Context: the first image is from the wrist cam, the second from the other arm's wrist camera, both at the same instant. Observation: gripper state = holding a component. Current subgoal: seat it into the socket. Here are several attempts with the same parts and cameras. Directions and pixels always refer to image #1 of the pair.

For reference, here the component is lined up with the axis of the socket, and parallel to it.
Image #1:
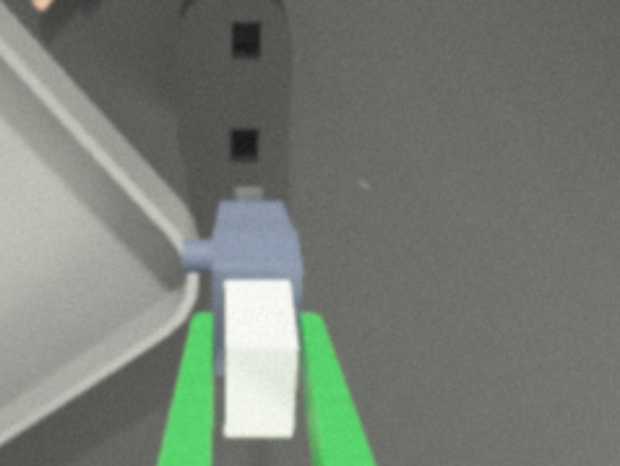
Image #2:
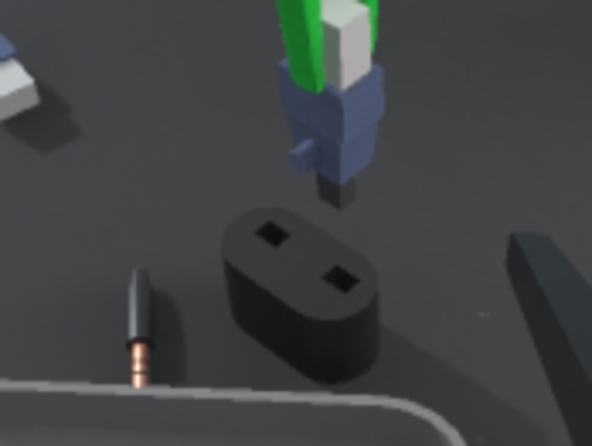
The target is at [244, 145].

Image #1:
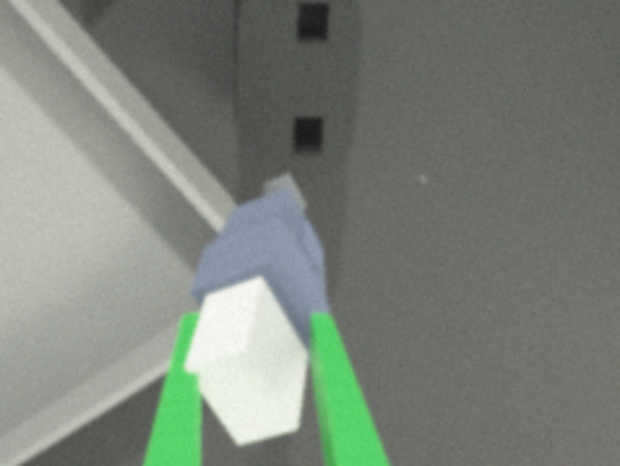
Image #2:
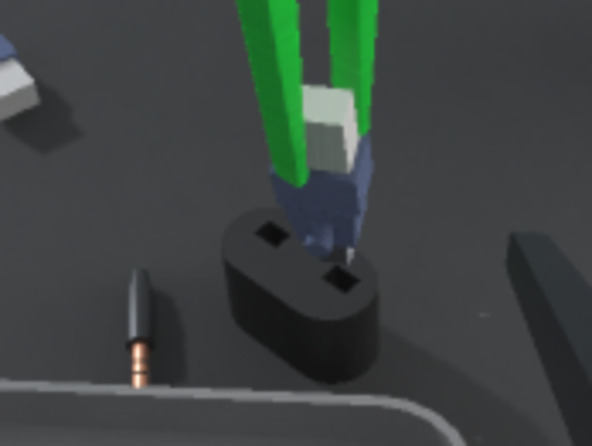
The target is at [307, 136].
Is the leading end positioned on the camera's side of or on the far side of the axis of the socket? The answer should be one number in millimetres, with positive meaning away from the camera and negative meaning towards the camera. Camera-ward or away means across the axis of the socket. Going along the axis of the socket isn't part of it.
3.0

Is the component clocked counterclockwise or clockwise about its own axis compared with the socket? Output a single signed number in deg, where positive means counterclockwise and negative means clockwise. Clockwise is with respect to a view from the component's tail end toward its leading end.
29

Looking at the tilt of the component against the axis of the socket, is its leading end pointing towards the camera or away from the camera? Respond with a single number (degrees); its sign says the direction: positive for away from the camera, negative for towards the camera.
-2

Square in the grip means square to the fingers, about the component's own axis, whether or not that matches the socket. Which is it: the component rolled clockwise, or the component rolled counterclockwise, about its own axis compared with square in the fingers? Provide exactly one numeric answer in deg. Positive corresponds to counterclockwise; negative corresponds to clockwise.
29

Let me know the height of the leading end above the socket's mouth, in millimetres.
15.8 mm

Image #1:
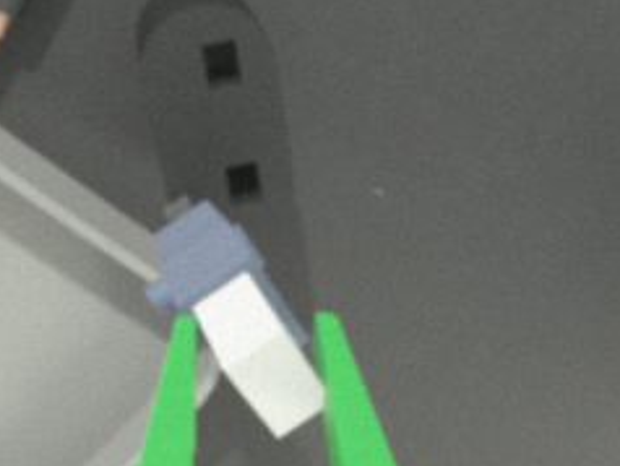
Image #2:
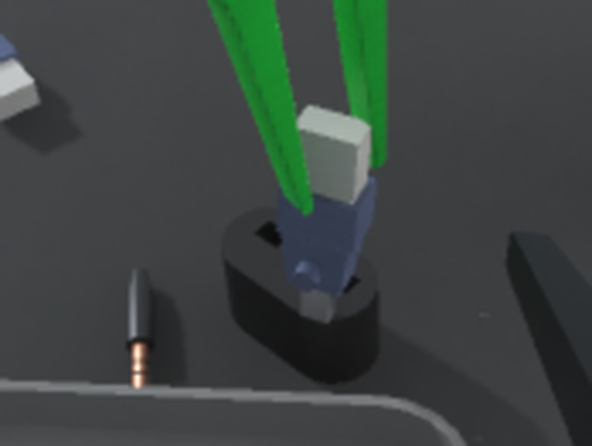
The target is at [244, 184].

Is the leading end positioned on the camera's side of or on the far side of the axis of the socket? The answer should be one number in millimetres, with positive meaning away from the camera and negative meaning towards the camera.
2.7

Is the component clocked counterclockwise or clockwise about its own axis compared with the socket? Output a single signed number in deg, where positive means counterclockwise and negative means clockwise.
21

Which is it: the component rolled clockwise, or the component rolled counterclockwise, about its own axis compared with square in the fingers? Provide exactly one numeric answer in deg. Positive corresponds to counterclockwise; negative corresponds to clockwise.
31

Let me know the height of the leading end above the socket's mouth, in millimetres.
0.6 mm

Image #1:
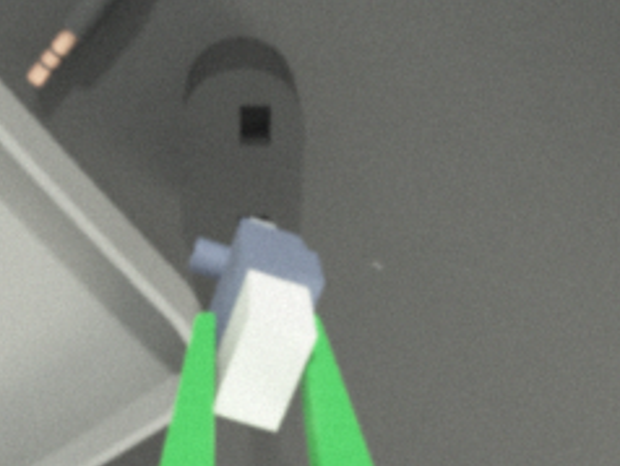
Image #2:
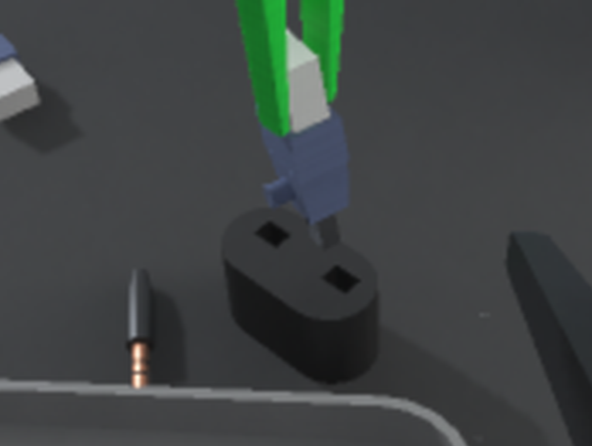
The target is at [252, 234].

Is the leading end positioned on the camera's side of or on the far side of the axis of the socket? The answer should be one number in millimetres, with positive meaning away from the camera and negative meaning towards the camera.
-4.5

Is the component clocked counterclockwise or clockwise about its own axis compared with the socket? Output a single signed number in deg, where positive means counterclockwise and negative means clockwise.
-19

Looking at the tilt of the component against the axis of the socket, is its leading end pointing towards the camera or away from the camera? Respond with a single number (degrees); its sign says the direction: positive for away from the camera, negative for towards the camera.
8

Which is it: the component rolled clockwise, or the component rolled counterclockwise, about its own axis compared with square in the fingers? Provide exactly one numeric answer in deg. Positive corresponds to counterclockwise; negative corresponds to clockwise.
-19

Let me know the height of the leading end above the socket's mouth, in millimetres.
10.3 mm

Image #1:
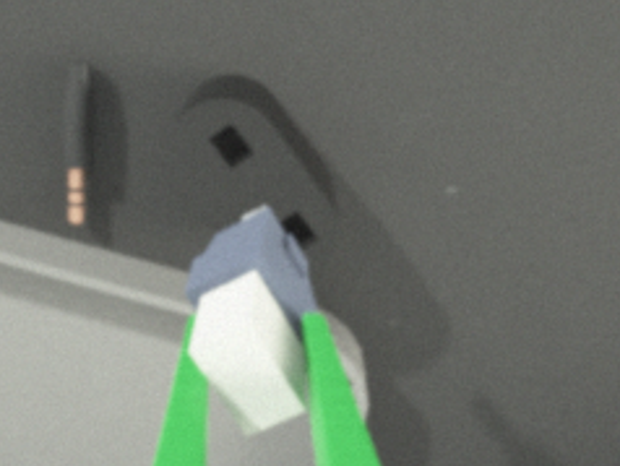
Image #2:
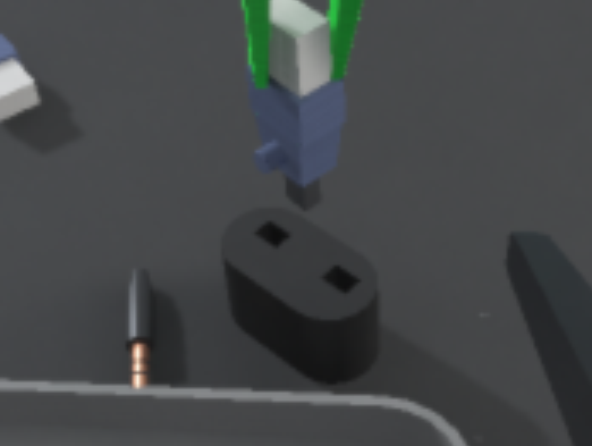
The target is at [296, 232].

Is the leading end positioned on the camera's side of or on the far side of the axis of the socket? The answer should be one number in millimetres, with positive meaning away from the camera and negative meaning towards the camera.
-8.8

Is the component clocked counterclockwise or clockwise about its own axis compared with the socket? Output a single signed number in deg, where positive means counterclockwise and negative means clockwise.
-6

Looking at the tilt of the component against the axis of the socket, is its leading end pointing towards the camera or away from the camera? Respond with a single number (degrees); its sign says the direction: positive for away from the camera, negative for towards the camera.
0

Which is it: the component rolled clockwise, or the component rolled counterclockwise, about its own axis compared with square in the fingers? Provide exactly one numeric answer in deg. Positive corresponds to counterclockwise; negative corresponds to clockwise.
31

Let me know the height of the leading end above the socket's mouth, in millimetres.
19.0 mm

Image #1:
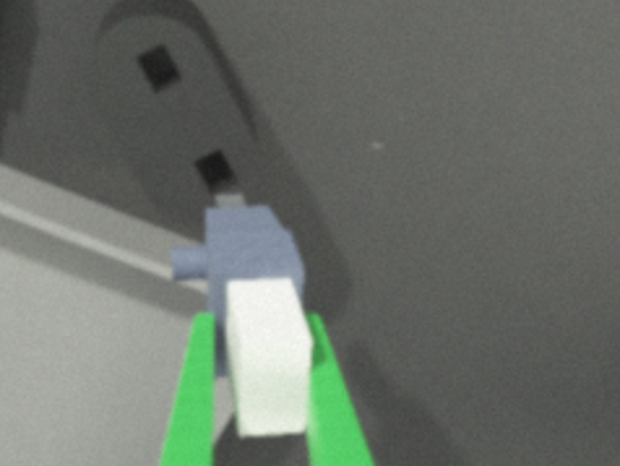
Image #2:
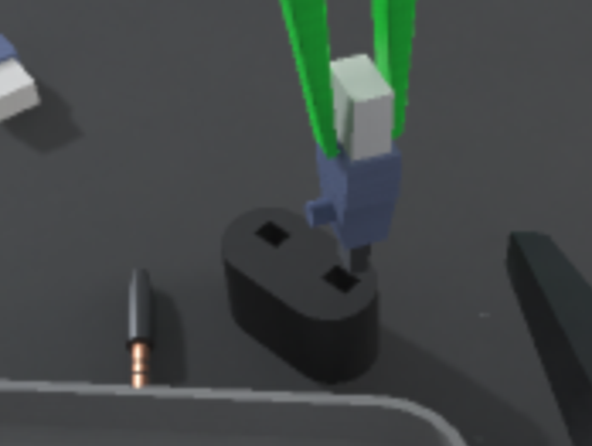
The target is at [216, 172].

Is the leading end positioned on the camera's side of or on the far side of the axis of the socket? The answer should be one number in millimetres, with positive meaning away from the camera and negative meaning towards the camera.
4.0

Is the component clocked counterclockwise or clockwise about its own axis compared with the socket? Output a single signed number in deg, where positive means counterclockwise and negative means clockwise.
-27

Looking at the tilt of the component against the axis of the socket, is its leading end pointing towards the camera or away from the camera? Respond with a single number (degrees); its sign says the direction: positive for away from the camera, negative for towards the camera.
1

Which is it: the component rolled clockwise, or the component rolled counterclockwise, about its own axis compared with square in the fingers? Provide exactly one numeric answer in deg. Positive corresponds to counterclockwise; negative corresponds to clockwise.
0

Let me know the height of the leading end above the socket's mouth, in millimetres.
8.6 mm
